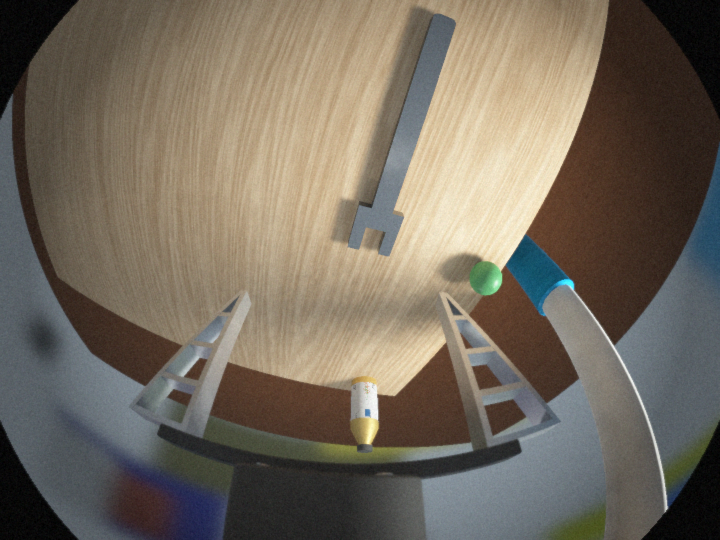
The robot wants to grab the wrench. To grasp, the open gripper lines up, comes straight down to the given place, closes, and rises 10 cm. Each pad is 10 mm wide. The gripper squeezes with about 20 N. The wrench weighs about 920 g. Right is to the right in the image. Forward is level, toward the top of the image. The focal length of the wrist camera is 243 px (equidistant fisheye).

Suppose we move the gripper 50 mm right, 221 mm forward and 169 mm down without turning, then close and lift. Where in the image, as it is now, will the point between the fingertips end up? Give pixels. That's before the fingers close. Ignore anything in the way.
[399, 8]

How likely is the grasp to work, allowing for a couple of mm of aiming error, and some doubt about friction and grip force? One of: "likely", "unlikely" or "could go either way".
unlikely
